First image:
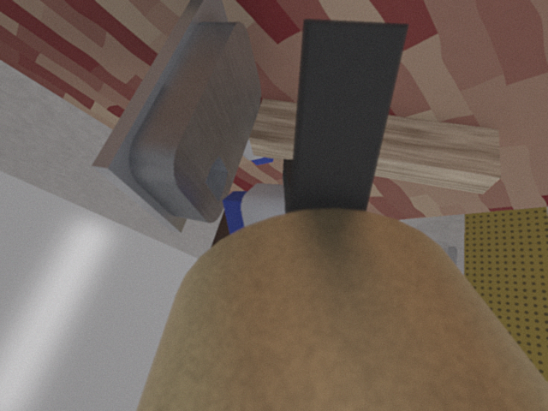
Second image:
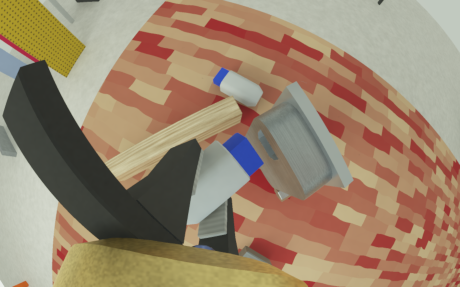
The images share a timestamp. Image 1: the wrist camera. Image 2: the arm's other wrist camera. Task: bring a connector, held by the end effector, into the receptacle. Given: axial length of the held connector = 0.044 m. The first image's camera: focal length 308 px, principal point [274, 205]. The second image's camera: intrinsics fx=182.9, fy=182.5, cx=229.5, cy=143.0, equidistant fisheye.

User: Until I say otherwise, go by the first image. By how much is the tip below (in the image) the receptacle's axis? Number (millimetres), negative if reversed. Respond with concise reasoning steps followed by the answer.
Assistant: Tip at [234, 210], receptacle at [218, 178]
Gap along the axis ≈ 9.3 mm
Pushed straight in, it lands at [212, 206]
Its miss has a component of 28.7 px toward the bottom of the picture
Scale that way ≈ 2.55 px/mm
Offset = 28.7 / 2.55 = 11.3 mm
=> 11.3
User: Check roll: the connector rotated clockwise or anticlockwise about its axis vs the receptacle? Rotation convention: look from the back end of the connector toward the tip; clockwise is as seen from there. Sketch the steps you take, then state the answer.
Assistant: Across its tip, its midline runs from [230, 192] to [238, 227]
Matched to the receptacle, that would run from [225, 200] to [242, 218]
So it's rolled about 34° clockwise
=> Clockwise
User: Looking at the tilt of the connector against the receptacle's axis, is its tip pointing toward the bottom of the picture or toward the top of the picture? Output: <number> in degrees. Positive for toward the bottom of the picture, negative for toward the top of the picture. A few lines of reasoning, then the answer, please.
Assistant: Tip at [234, 210]
10 mm back along its center line: [257, 212]
If it were straight, that would be at [259, 214]
The difference has a component of 2.0 px toward the top of the picture
At about 2.68 px/mm, that's 2.0 / 2.68 = 0.7 mm
Its back end leans asin(0.7 / 10) = 4° that way, so its tip points toward the bottom of the picture
=> 4
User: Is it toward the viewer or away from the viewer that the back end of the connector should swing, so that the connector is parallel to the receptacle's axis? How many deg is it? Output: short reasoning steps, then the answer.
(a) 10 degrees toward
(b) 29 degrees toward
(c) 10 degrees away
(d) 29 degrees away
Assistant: Tip at [234, 210]
10 mm back along its center line: [257, 212]
If it were straight, that would be at [259, 214]
The difference has a component of 1.4 px toward the viewer
At about 0.81 px/mm, that's 1.4 / 0.81 = 1.7 mm
Its back end leans asin(1.7 / 10) = 10° that way, so its tip points away from the viewer
=> c
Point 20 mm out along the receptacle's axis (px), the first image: [266, 185]
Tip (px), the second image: [248, 145]
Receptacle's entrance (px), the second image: [266, 146]
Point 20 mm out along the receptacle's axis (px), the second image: [231, 167]
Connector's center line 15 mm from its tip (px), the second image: [221, 169]
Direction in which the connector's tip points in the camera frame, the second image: [0.75, -0.65, 0.10]
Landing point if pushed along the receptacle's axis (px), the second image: [266, 135]
